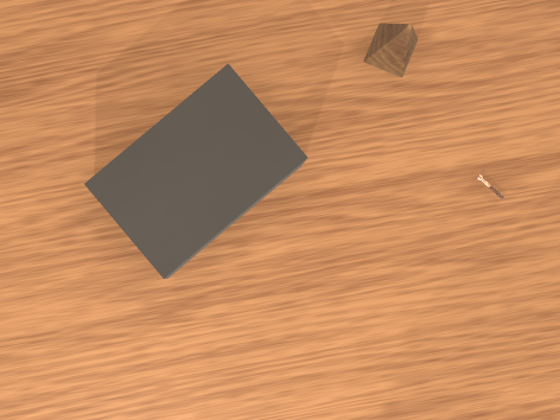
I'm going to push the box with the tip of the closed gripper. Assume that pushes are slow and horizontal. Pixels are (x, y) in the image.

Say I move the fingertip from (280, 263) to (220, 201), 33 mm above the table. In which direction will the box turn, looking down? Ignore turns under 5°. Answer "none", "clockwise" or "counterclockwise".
none
